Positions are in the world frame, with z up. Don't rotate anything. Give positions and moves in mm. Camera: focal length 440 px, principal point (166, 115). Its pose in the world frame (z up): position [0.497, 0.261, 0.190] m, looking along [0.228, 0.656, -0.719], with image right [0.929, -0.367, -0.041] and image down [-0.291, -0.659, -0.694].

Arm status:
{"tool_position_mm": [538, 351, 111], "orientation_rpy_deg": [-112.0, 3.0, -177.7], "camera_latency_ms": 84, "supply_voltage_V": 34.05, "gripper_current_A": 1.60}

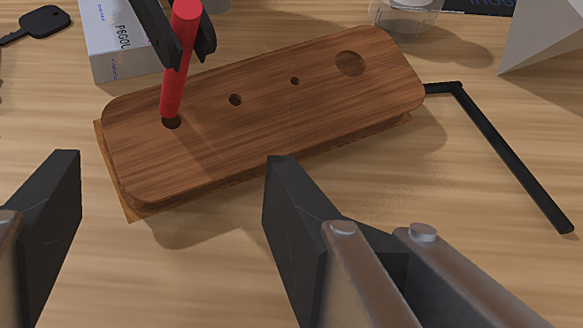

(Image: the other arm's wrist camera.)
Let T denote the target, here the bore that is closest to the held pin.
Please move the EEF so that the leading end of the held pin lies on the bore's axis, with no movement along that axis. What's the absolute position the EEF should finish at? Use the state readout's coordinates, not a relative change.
[538, 348, 110]
